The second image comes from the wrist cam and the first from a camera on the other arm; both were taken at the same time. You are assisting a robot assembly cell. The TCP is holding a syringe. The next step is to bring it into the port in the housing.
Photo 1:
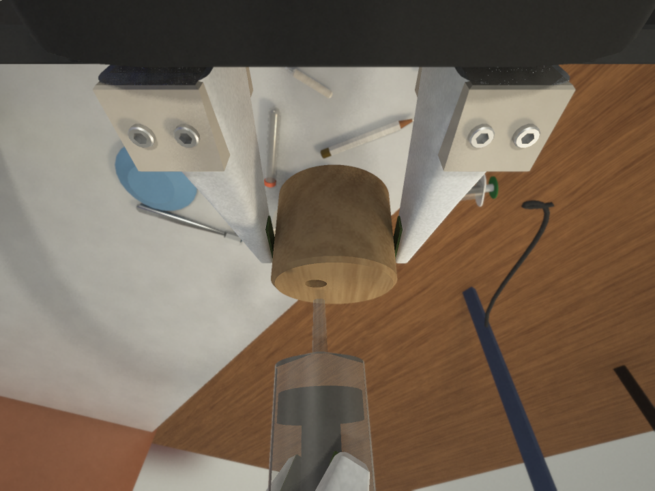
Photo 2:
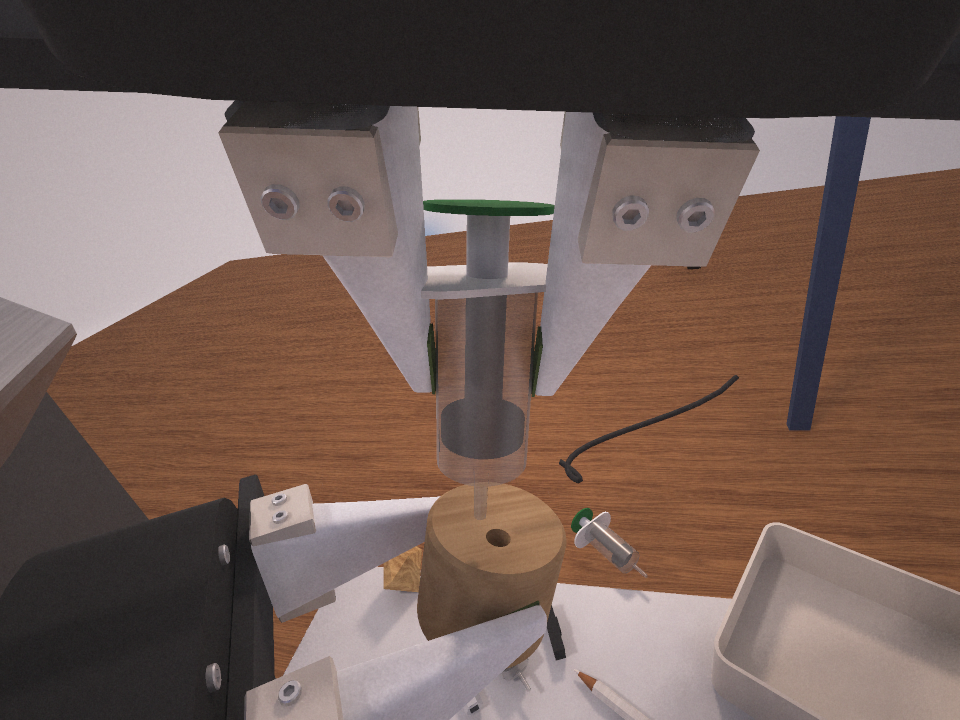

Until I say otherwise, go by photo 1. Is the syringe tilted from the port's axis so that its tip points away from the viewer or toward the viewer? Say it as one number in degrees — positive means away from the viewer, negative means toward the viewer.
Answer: +6

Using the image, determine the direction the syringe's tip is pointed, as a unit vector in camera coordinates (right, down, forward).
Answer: [-0.04, -0.83, 0.56]

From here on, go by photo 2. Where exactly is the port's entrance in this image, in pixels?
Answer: (498, 537)

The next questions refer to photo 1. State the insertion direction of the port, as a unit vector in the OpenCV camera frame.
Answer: [0.00, -0.88, 0.47]

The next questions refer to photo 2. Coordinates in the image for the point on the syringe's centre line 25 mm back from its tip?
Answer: (482, 434)

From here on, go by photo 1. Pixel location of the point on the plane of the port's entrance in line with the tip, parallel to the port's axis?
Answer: (319, 276)

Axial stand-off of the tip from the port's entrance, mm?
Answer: 7.4 mm

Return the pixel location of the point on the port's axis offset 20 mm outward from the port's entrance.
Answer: (313, 349)

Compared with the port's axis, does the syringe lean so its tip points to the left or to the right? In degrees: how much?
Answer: 2° left

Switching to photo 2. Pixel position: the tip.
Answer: (480, 516)

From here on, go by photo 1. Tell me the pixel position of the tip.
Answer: (319, 300)

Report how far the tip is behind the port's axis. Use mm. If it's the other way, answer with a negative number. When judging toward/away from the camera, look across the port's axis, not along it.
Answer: -6.1

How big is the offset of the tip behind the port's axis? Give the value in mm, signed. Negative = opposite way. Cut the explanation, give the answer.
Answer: -6.1

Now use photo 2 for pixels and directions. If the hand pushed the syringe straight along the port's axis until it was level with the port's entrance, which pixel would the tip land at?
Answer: (476, 538)

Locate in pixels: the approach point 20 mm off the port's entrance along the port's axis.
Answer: (509, 476)

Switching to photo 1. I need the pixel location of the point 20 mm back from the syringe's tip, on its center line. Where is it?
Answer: (320, 374)

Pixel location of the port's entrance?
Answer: (315, 283)

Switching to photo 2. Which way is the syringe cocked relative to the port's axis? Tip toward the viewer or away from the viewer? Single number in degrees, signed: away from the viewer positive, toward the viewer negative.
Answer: +1
